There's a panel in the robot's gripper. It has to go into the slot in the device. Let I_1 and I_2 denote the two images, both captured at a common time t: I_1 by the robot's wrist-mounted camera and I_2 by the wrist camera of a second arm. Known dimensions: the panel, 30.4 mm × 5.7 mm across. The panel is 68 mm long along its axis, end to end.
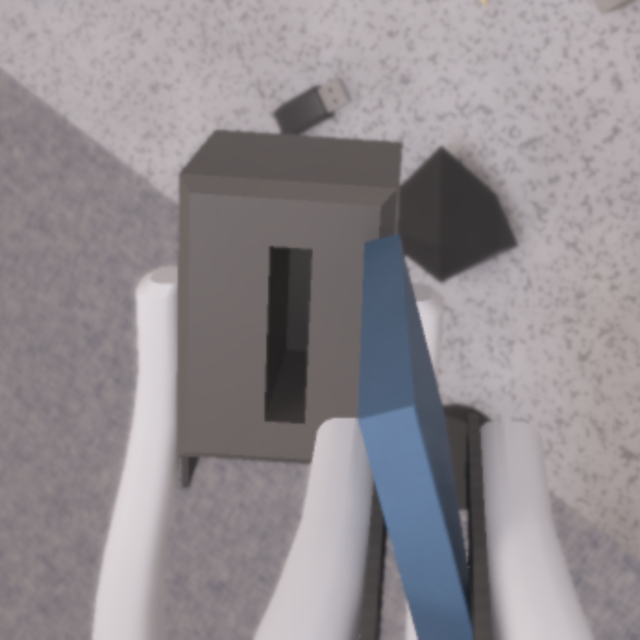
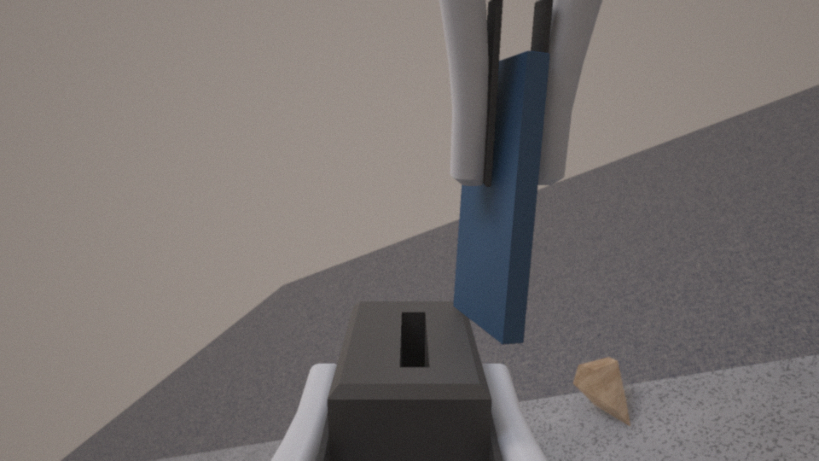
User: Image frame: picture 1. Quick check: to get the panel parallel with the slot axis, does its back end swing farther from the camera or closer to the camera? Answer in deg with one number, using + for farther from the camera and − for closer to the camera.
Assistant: 6.1
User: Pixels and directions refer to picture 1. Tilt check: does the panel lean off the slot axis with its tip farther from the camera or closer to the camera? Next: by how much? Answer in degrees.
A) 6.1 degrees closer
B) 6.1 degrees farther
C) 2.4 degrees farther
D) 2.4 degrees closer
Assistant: B
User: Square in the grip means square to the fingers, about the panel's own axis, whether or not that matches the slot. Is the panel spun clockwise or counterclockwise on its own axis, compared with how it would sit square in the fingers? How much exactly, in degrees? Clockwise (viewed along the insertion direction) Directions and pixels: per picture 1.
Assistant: counterclockwise, 14.6 degrees
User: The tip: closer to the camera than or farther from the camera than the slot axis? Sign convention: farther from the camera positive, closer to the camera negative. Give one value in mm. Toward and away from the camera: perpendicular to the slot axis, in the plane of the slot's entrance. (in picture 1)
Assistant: -7
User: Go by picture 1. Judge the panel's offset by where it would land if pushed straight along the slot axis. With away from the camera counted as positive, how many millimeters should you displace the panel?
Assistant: 7 mm
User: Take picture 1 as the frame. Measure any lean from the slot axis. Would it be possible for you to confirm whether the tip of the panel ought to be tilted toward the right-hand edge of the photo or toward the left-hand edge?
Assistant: It ought to be tilted toward the right-hand edge.
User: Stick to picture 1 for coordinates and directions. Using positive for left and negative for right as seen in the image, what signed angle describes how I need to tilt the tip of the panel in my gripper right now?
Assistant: -2.3°
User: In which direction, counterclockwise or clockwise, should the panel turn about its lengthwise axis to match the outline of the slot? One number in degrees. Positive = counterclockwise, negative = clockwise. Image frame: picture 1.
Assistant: -17.5
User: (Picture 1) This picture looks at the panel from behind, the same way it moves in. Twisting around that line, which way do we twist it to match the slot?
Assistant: Clockwise.
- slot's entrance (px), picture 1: [287, 337]
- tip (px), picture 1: [404, 325]
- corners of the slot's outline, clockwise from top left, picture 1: [269, 246], [312, 249], [305, 424], [264, 421]
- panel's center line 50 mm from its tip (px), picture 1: [416, 469]
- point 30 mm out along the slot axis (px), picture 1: [257, 432]
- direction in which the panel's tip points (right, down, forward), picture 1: [-0.05, -0.16, 0.99]
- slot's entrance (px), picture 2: [414, 336]
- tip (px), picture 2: [484, 323]
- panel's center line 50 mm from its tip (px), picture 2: [499, 134]
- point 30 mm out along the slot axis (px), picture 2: [414, 224]
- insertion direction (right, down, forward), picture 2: [0.00, 0.97, 0.25]
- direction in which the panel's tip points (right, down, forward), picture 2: [-0.05, 0.99, 0.15]
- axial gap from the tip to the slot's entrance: 2 mm
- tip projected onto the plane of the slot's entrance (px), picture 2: [484, 329]
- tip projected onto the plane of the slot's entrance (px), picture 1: [404, 320]
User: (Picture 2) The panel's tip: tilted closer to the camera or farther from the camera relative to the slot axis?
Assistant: closer
